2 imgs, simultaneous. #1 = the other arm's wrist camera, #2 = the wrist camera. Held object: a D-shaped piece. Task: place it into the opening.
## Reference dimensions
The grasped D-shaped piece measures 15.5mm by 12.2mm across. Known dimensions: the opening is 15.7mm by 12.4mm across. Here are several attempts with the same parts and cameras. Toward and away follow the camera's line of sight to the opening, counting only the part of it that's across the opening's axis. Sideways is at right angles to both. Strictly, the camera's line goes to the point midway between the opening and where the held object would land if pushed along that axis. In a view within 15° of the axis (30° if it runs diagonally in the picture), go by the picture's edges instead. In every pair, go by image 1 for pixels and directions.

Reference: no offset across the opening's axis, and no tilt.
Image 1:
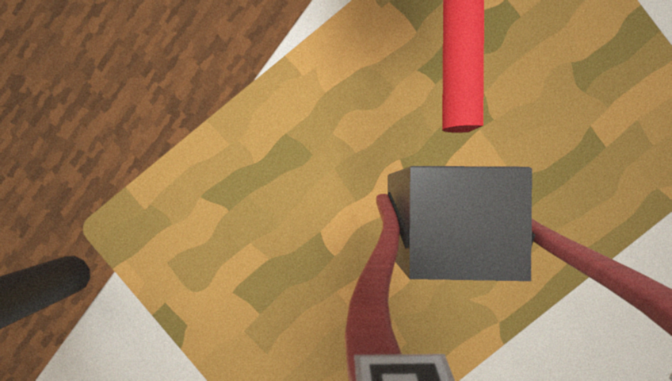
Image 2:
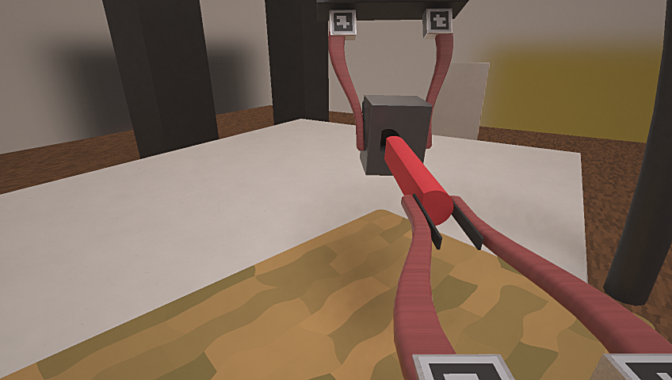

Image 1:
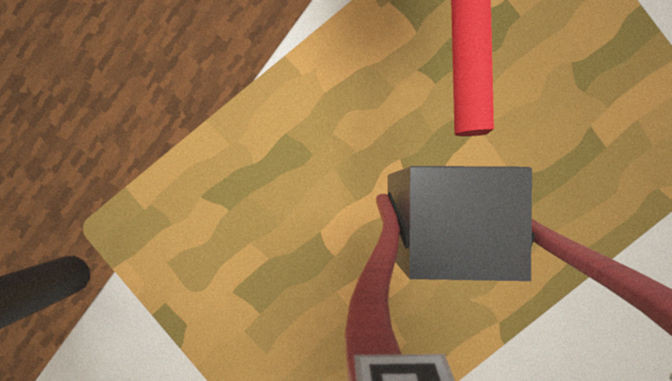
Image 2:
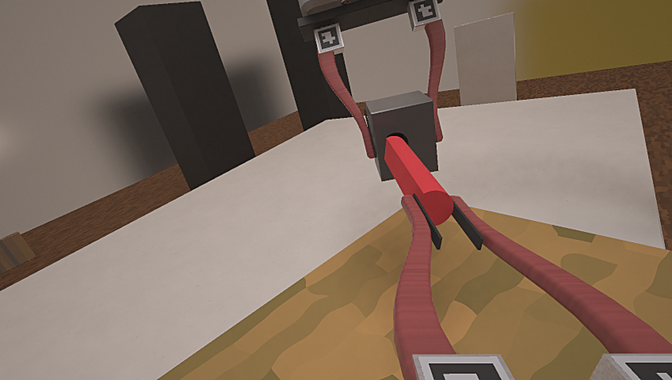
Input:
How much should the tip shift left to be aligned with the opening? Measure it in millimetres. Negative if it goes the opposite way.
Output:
+4.4
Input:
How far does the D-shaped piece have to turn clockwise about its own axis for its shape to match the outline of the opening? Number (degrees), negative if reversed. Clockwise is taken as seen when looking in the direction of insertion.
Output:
-14
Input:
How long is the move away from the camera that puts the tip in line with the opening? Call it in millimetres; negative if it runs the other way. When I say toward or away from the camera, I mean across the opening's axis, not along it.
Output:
+1.2
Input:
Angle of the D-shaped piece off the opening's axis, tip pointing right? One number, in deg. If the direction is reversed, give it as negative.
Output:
+2
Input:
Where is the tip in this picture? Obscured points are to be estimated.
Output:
(476, 132)

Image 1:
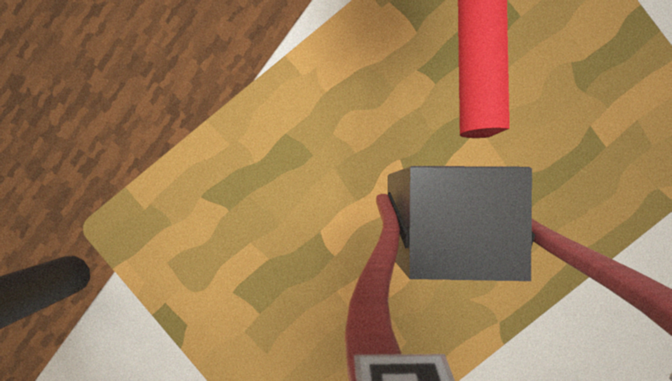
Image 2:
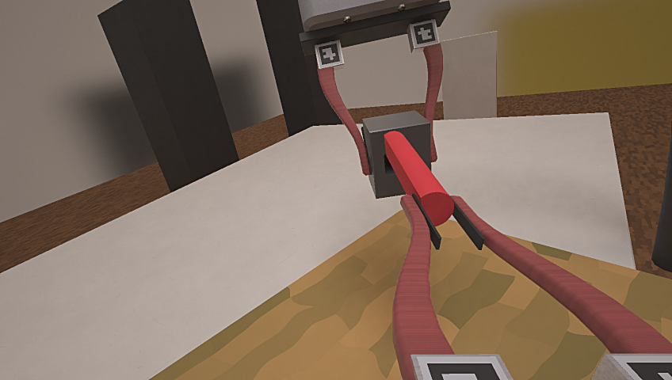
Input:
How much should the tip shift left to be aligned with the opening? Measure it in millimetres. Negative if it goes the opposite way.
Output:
+6.8
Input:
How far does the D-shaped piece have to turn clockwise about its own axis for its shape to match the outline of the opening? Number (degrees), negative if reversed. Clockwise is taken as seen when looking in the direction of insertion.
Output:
+3
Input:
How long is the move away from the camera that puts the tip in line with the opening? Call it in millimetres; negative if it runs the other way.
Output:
+15.0
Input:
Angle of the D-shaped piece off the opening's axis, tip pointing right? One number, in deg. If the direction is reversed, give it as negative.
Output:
+1
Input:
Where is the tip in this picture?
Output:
(485, 133)
